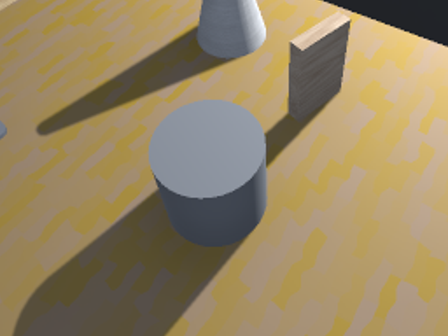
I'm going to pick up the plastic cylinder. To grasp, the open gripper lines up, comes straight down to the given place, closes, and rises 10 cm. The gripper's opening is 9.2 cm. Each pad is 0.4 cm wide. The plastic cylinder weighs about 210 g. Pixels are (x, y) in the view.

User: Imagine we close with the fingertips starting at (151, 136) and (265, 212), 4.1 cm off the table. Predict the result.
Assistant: It's held firmly, and lifts cleanly.
